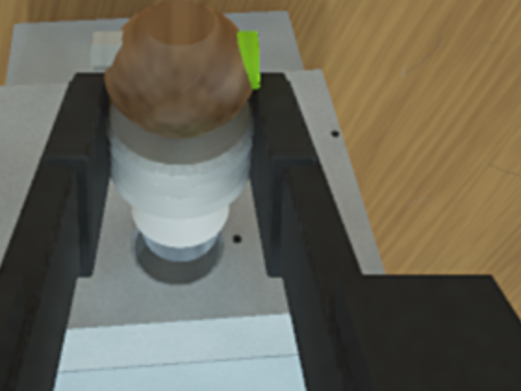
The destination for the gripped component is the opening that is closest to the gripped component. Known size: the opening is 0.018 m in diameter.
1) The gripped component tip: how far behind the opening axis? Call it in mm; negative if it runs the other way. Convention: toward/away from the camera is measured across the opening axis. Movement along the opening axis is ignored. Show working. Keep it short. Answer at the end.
Tip at (180, 230), opening at (177, 243)
Gap along the axis ≈ 1.6 mm
Pushed straight in, it lands at (180, 234)
Its miss has a component of 9.0 px away from the viewer
Scale that way ≈ 4.08 px/mm
Offset = 9.0 / 4.08 = 2.2 mm
=> 2.2
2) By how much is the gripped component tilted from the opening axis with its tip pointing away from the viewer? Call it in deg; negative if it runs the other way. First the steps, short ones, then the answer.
If it were straight, the gripped component would be seen about 35° from end-on
It's seen about 35° from end-on
Its back end leans 35 - 35 = 0°
=> 0
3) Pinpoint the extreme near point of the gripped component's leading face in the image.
(180, 261)
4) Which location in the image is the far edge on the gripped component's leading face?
(179, 201)
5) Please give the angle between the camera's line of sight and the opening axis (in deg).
34
